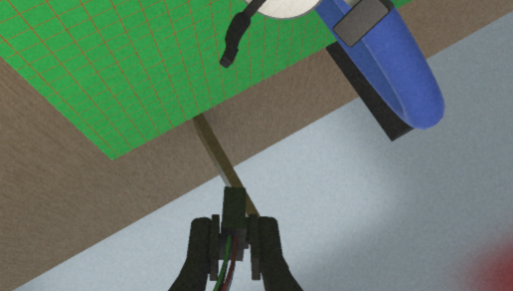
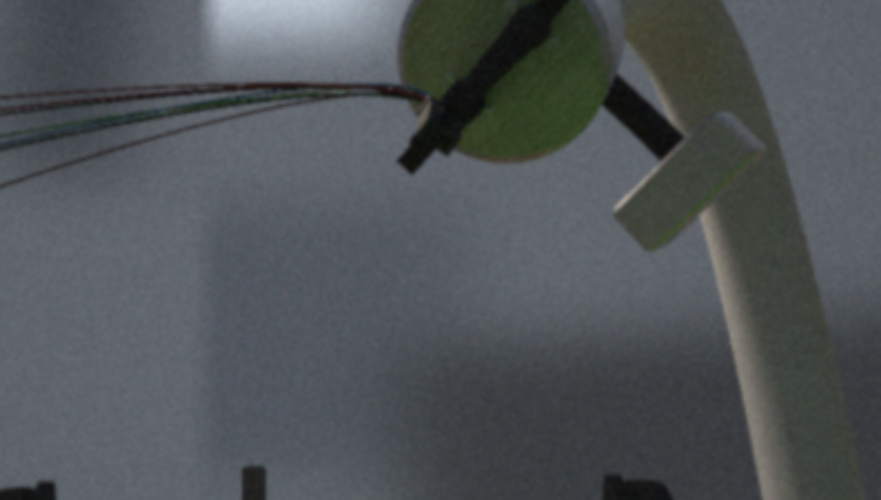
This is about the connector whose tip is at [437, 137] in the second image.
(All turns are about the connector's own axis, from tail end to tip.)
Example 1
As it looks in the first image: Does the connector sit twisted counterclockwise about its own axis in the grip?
No

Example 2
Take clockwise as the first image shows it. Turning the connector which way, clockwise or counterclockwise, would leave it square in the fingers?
Counterclockwise
